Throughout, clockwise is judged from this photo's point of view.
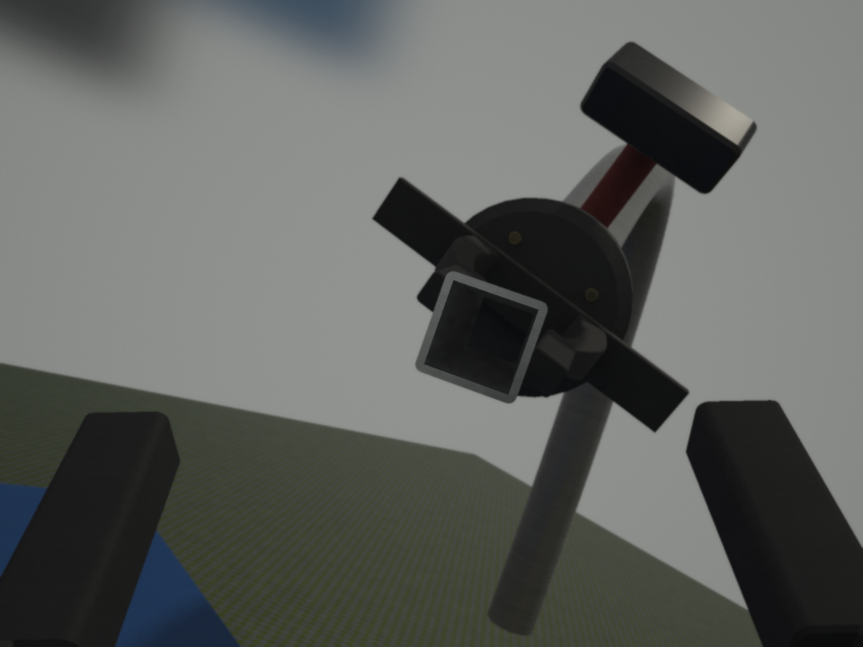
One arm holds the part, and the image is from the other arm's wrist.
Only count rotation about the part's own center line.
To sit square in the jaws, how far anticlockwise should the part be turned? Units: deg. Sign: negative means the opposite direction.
-17.8
